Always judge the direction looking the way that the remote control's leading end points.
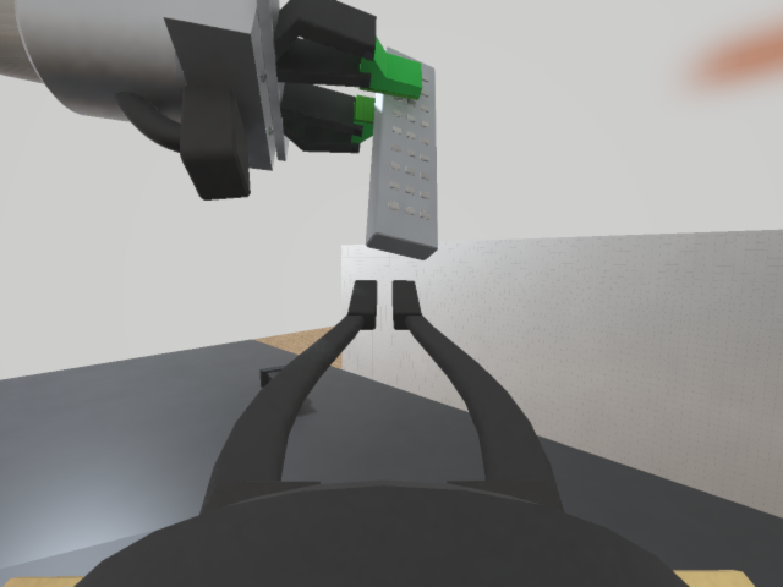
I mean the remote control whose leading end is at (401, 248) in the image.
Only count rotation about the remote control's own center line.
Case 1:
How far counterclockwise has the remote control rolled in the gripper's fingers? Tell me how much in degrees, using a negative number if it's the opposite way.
12
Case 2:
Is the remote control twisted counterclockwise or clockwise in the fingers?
counterclockwise
